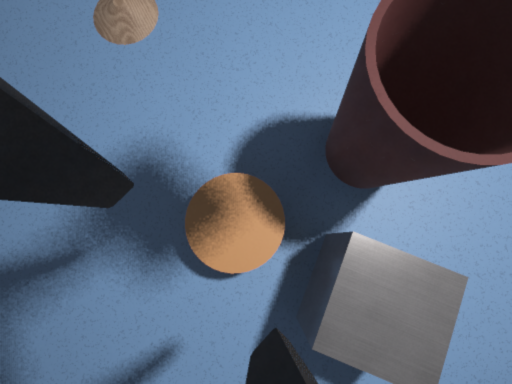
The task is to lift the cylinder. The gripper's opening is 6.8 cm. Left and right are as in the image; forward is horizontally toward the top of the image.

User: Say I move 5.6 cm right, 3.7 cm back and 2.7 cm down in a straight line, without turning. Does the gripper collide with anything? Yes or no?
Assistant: No
